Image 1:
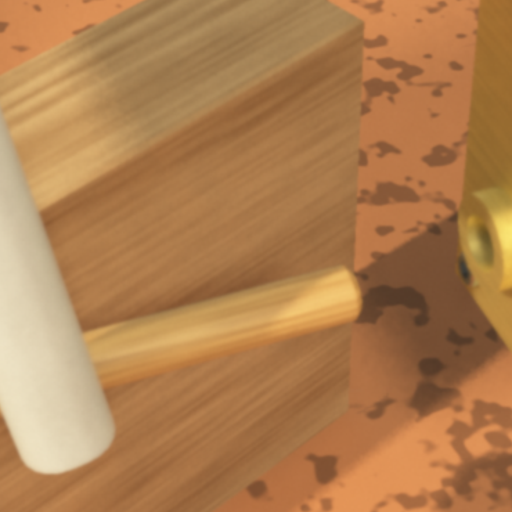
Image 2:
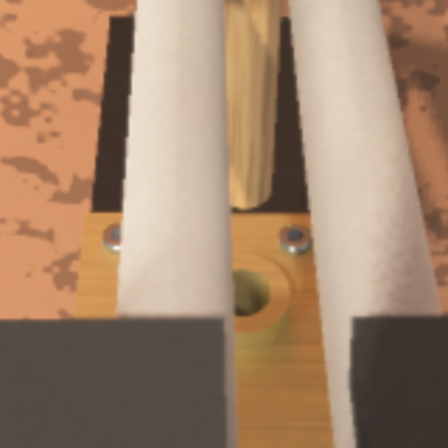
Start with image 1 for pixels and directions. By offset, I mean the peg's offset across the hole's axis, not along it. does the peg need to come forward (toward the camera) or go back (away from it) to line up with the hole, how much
forward, 1.6 mm
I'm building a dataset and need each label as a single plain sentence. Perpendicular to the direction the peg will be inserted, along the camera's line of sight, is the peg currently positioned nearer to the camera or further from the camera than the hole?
It is positioned further from the camera.
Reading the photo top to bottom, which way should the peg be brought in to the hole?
Toward the top
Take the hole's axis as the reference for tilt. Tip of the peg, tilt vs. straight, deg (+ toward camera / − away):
1.7°
